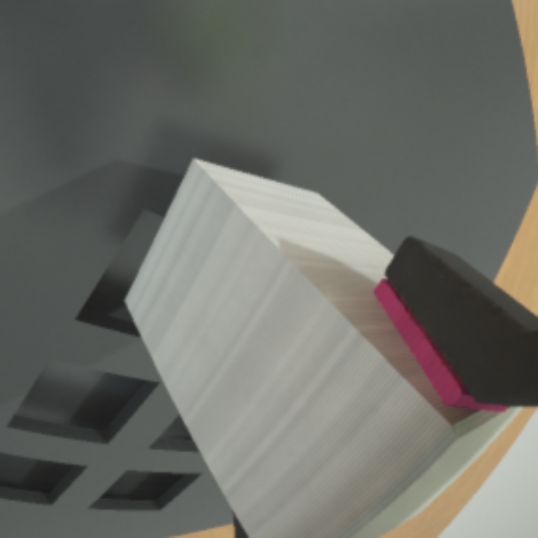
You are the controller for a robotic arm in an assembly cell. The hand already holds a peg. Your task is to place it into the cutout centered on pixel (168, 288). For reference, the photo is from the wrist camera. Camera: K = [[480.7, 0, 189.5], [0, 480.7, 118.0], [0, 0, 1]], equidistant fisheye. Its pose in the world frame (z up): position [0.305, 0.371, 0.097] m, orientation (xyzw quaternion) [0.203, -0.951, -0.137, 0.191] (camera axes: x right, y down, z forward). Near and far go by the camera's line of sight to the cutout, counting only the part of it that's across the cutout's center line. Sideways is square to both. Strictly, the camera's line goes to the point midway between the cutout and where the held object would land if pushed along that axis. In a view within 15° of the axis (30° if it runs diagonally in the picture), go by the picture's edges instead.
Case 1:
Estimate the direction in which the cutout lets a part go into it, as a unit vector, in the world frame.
[0.00, 0.00, -1.00]

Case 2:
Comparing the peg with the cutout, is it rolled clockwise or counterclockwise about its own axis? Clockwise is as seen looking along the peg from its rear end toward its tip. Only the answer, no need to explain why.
Counterclockwise

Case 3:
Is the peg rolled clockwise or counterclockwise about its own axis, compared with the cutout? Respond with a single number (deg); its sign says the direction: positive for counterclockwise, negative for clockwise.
7

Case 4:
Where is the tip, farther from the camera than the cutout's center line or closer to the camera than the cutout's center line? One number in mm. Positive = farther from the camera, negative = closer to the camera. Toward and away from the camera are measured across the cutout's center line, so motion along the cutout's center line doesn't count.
-11.6

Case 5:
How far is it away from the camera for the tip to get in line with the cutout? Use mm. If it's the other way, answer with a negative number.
11.6

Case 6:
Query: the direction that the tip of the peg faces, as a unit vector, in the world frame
[0.10, 0.01, -1.00]

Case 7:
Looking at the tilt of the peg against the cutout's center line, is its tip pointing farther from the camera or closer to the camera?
Closer

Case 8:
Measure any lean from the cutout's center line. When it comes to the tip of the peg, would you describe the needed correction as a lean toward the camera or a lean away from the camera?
Away

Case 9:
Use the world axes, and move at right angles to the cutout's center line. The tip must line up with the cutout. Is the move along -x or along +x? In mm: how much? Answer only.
0.6 mm +x

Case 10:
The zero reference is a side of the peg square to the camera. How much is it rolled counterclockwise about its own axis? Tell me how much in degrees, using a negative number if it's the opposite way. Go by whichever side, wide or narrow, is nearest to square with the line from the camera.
32

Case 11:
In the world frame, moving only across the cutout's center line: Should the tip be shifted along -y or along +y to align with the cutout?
+y

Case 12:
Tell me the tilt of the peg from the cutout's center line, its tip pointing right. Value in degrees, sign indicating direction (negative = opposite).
-4

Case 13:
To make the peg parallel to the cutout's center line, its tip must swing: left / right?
Right
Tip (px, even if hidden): (222, 243)
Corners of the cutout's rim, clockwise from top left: (144, 209), (259, 253), (188, 348), (74, 319)
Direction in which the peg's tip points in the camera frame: [-0.39, -0.36, 0.85]
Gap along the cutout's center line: 8.2 mm
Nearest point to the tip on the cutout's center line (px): (179, 312)
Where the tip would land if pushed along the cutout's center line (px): (208, 221)
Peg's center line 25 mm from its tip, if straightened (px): (280, 328)
